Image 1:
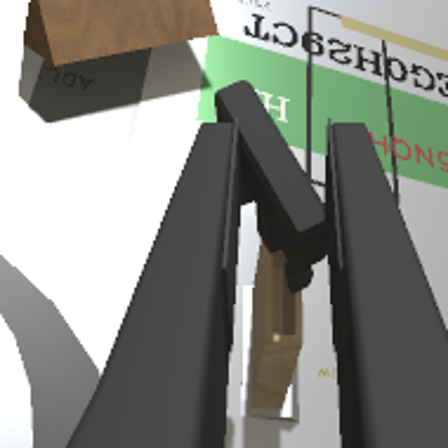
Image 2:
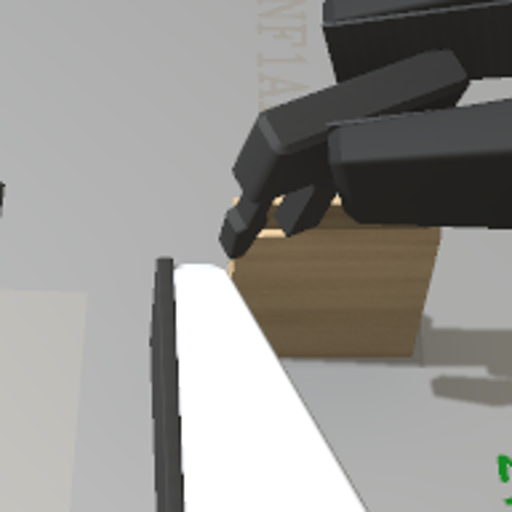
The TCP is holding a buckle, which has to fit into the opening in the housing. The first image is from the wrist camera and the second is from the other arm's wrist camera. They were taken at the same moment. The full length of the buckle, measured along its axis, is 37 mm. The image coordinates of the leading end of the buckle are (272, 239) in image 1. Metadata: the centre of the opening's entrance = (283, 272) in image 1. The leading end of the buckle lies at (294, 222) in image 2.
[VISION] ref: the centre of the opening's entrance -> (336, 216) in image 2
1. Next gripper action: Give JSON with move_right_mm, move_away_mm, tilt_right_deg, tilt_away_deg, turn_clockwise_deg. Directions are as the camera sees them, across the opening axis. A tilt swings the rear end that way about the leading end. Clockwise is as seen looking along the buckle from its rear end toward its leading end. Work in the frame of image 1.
{"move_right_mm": 3.5, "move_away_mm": -6.2, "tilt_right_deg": 5, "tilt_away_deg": 12, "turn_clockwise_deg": 28}
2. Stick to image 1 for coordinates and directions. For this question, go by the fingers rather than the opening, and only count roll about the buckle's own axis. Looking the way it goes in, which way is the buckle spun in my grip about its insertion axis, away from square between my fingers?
Counterclockwise
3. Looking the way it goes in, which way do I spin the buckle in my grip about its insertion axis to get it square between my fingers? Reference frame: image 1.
Clockwise
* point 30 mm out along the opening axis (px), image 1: (303, 183)
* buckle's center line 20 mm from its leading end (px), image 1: (271, 197)
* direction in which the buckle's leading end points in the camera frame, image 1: [0.00, 0.50, 0.87]
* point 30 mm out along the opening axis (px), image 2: (356, 94)
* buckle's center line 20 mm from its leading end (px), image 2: (332, 157)
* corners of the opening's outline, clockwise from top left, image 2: (243, 203), (429, 203), (432, 228), (244, 229)
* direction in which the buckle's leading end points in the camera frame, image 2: [-0.15, 0.43, 0.89]
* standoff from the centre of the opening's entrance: 1.9 mm
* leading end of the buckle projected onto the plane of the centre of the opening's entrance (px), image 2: (293, 229)
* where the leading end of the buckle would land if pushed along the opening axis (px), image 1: (271, 244)
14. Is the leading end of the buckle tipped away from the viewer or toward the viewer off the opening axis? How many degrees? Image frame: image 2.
5° away
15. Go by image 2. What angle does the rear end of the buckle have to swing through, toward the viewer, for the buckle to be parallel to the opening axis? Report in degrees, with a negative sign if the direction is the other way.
-5
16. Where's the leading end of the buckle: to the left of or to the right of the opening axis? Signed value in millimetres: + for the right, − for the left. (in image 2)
-6.2
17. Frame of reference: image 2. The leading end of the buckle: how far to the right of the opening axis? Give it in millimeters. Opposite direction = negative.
-6.2
